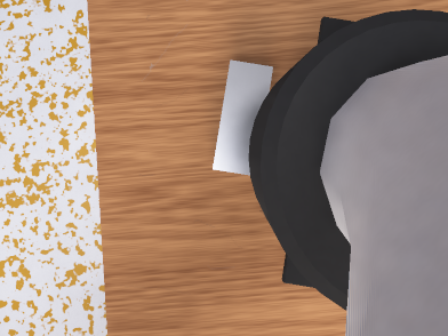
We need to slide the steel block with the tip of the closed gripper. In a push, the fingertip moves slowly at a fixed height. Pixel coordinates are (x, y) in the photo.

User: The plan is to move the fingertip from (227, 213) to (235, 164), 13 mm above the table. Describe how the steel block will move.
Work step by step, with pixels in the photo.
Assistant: In the photo, it goes mostly up.
The center of mass is at (241, 118).
The push's line passes through the center of mass.
Pushing up, through the center of mass, slides it with almost no turn.
Answer: It slides along with almost no turn.
